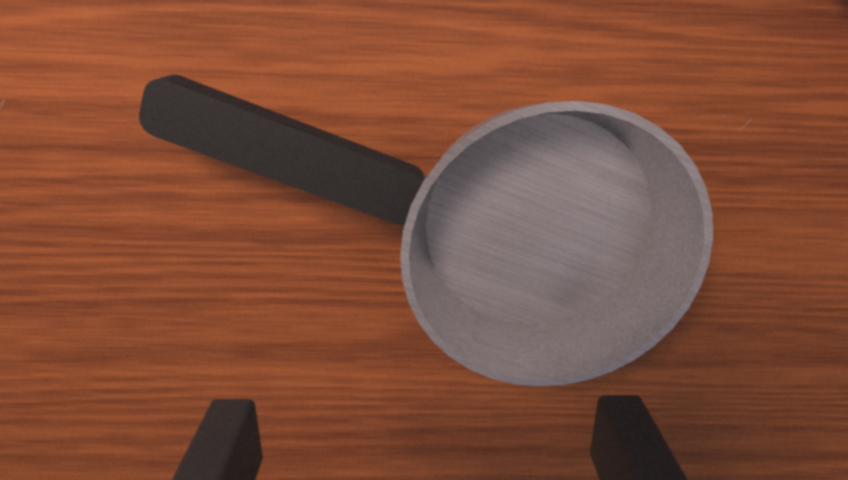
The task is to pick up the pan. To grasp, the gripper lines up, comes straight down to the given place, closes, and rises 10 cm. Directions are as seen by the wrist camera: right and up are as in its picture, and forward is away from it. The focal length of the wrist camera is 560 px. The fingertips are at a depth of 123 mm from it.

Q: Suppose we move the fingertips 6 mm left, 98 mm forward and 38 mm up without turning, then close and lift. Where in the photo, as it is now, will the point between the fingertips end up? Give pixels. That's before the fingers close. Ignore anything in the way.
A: (411, 248)

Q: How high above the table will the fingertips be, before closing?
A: 44 mm

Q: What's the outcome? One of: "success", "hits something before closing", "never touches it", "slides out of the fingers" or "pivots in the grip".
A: never touches it
